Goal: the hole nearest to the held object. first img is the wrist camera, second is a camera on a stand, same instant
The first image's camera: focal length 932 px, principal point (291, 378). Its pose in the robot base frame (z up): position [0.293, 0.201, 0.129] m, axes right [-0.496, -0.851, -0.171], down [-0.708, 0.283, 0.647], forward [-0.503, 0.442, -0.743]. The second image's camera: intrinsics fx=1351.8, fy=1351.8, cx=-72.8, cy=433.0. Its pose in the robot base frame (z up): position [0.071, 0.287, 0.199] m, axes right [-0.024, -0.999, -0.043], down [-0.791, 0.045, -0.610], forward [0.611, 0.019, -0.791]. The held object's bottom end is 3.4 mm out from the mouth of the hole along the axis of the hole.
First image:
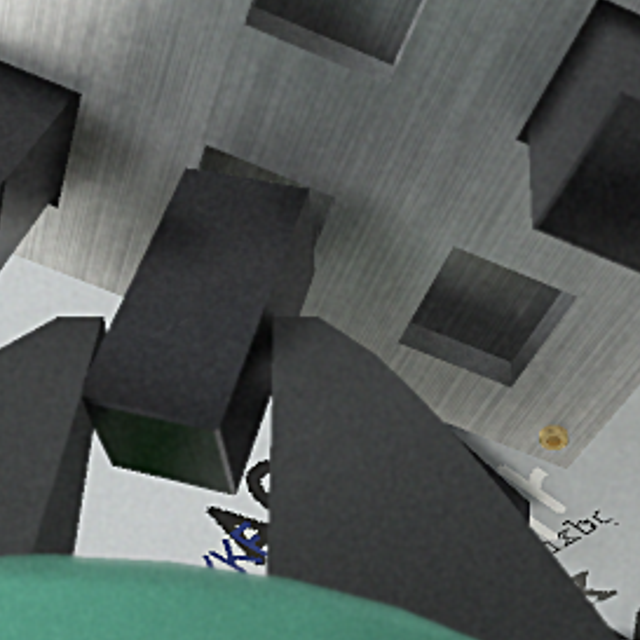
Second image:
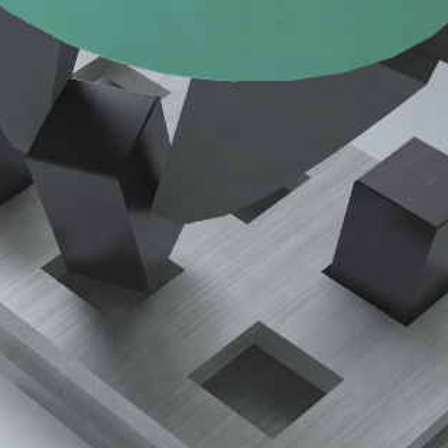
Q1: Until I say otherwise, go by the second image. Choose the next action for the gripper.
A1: Tilt the held object's rear end 12 deg right and 14 deg farther from the camera, pivoting on its tip. Twist it 19 deg clockwise, as seen from its rear end. Move the held object 2.3 mm left and 2.6 mm closer to the camera. Then guide it straight in.

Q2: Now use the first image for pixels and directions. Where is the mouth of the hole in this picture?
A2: (250, 226)

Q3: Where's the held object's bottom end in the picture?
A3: (253, 220)

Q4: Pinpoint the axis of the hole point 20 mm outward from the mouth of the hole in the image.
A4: (217, 312)

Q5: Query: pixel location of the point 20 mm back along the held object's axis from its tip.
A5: (204, 339)

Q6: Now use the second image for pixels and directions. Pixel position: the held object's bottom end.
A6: (127, 246)

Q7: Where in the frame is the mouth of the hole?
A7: (112, 269)

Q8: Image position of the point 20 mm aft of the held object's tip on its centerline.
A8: (108, 183)

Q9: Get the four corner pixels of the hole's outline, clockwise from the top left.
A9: (40, 268), (111, 218), (185, 270), (114, 322)

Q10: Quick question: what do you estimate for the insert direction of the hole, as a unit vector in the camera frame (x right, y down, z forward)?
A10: [0.04, 0.61, 0.79]

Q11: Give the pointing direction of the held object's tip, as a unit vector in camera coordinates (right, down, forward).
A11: [0.29, 0.42, 0.86]

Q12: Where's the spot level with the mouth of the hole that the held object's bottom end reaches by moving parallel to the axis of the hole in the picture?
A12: (126, 259)

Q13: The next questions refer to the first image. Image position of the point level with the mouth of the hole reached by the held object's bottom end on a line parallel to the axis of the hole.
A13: (258, 207)
